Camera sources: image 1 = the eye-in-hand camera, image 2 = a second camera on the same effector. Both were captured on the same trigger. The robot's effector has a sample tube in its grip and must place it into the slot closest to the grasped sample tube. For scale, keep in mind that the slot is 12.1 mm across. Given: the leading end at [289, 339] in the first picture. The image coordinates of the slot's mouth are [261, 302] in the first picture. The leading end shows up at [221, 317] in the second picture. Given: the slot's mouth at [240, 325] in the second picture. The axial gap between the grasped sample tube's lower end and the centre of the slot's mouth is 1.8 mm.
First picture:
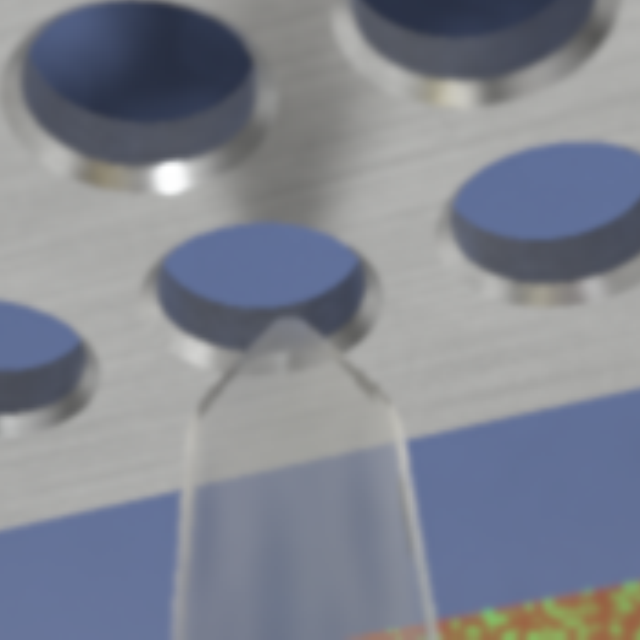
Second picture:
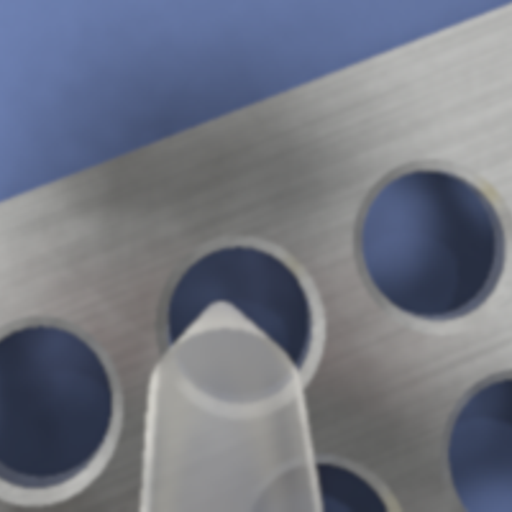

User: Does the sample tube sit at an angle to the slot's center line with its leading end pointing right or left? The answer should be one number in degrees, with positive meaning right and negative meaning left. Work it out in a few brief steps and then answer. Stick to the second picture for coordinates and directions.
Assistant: Leading end at [221, 317]
10 mm back along its center line: [225, 401]
If it were straight, that would be at [224, 339]
The difference has a component of 1.3 px right
At about 14.32 px/mm, that's 1.3 / 14.32 = 0.1 mm
Its tail end leans asin(0.1 / 10) = 1° that way, so its leading end points left
=> -1
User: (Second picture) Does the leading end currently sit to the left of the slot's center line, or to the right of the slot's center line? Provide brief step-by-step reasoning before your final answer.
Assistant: Leading end at [221, 317], slot at [240, 325]
Gap along the axis ≈ 1.8 mm
Pushed straight in, it lands at [221, 314]
Its miss has a component of 18.9 px left
Scale that way ≈ 12.28 px/mm
Offset = 18.9 / 12.28 = 1.5 mm
=> Left
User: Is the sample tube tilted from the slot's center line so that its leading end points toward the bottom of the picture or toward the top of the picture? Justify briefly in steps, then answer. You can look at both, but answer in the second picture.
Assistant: Leading end at [221, 317]
10 mm back along its center line: [225, 401]
If it were straight, that would be at [224, 339]
The difference has a component of 63.9 px toward the bottom of the picture
At about 15.58 px/mm, that's 63.9 / 15.58 = 4.1 mm
Its tail end leans asin(4.1 / 10) = 24° that way, so its leading end points toward the top of the picture
=> Up
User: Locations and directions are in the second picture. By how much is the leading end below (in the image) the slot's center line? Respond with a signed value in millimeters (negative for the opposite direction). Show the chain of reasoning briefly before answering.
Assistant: Leading end at [221, 317], slot at [240, 325]
Gap along the axis ≈ 1.8 mm
Pushed straight in, it lands at [221, 314]
Its miss has a component of 10.9 px toward the top of the picture
Scale that way ≈ 13.2 px/mm
Offset = 10.9 / 13.2 = 0.8 mm
=> -0.8
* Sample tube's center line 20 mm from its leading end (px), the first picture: [302, 614]
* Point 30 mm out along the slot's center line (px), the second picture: [261, 419]
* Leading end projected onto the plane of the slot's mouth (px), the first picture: [288, 311]
